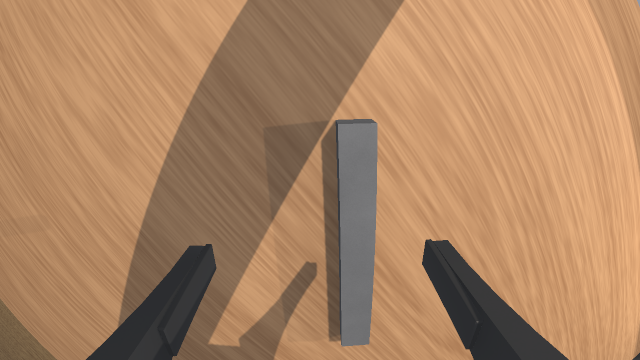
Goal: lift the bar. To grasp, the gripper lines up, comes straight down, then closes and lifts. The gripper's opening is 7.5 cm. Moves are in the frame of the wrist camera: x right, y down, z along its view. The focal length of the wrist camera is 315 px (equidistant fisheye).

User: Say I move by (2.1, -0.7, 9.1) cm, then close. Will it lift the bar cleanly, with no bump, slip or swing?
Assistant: Yes.

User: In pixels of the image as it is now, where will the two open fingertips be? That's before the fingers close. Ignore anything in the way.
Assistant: (293, 212) and (409, 209)

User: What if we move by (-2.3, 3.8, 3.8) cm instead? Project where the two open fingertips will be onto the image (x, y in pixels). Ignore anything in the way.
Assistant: (201, 308) and (348, 311)

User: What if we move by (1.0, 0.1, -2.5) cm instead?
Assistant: (219, 282) and (478, 271)
